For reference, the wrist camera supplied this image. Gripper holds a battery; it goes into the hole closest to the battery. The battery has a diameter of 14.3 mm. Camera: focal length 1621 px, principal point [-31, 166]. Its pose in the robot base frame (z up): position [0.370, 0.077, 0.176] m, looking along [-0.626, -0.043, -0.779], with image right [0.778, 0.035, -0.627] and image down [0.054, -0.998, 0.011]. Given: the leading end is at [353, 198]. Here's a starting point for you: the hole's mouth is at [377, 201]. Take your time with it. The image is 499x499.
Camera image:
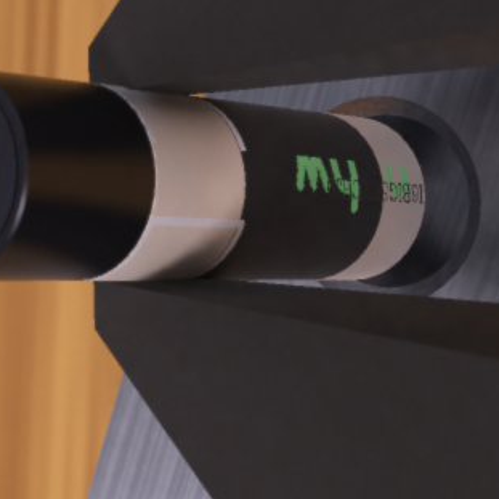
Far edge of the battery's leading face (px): [285, 203]
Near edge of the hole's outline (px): [461, 196]
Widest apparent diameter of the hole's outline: 174 px
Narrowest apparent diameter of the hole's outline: 162 px
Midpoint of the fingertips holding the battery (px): [131, 186]
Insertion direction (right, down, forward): [0.63, -0.01, 0.78]
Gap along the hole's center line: 3.7 mm
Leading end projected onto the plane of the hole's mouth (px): [372, 197]

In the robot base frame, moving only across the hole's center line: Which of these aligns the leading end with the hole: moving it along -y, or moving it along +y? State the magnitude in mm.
-y, 0.4 mm

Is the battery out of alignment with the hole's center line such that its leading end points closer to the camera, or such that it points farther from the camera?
Closer

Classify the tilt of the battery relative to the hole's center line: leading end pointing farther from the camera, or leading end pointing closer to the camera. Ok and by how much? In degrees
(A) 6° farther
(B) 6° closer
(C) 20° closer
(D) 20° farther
B

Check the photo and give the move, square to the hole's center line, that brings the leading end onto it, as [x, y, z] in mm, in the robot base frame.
[0.5, -0.4, 0.0]

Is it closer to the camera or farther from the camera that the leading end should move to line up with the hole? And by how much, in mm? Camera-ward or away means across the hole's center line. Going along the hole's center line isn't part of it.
Closer, 0.5 mm

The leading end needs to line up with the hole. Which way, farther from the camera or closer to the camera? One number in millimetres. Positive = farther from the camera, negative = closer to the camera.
-0.5

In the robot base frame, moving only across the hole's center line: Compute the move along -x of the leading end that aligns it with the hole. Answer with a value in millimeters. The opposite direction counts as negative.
-0.5

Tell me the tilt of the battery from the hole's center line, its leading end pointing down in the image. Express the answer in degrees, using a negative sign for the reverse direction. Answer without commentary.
4

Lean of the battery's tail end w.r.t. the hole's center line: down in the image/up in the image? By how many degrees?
Up, 4°

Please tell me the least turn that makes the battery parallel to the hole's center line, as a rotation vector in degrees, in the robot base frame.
[3, 6, 0]

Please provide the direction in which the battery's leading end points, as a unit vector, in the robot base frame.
[0.11, -0.05, -0.99]
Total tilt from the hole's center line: 7°
